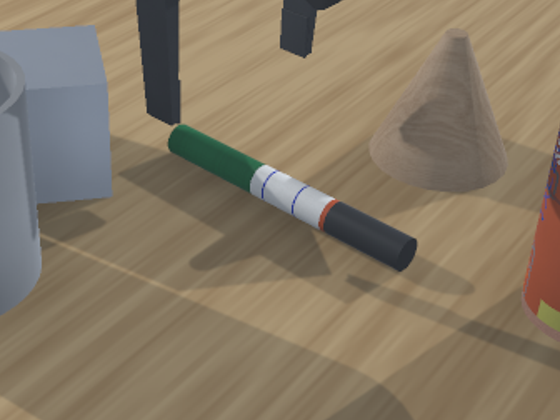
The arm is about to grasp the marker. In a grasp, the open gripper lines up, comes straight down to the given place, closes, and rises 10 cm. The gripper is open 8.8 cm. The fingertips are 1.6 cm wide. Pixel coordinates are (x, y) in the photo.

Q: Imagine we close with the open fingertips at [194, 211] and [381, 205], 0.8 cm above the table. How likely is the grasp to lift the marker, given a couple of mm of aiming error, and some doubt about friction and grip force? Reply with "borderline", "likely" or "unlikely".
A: borderline
